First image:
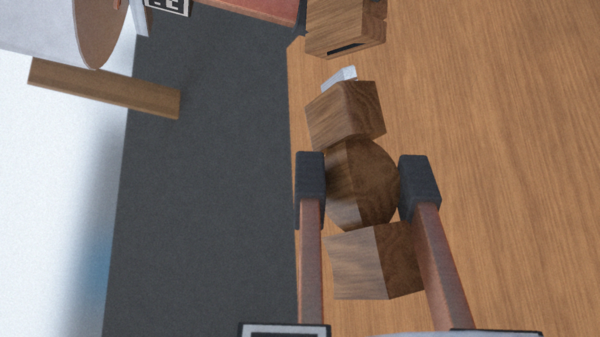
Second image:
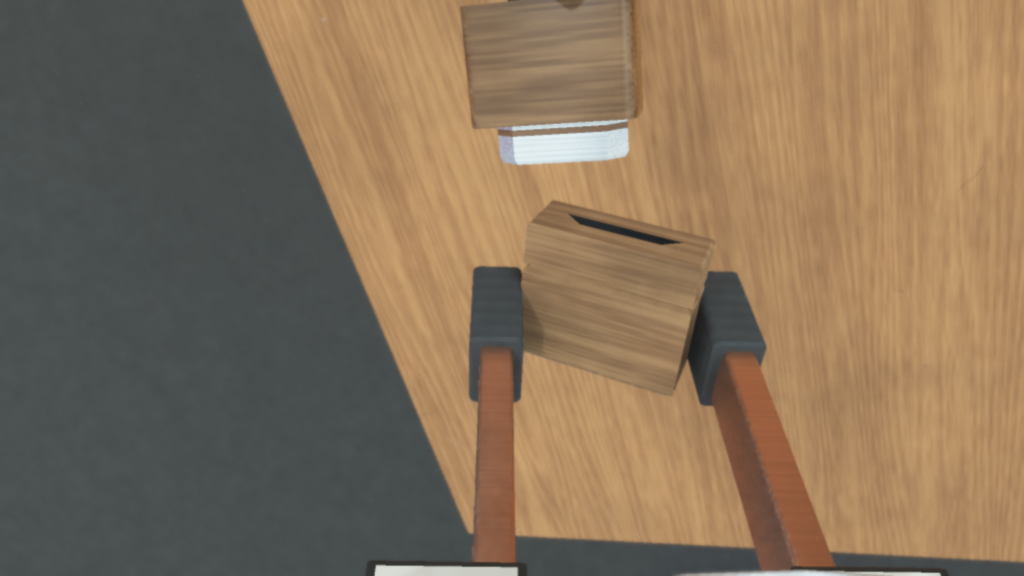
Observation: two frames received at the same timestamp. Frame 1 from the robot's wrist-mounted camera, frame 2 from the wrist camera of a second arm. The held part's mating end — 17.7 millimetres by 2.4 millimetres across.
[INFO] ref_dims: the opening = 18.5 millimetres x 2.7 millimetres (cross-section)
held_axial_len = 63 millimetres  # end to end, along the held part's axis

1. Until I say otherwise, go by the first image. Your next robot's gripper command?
Tilt the held part's tail end 14° to the left and 6° away from the viewer, pivoting on its leading end. Turn it 10° clockwise, as seen from its tail end. Move the held part 2.3 mm to the right and 12.4 mm away from the viewer. Then push it straight in.
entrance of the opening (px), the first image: (343, 48)
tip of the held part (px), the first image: (334, 77)
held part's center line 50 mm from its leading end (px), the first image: (370, 245)
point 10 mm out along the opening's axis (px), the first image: (341, 79)
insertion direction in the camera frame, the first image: [0.06, -1.00, 0.07]
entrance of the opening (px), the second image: (622, 231)
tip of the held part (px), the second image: (562, 160)
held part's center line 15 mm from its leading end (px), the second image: (554, 45)
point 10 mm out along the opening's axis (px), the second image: (632, 169)
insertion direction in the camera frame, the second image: [-0.08, 0.86, 0.50]
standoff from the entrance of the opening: 12.8 mm
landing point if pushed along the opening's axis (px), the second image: (551, 244)
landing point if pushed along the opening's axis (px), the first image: (336, 34)
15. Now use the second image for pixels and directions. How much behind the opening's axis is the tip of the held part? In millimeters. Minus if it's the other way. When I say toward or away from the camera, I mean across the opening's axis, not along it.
-7.8
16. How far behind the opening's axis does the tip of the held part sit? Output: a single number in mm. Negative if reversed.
-7.8
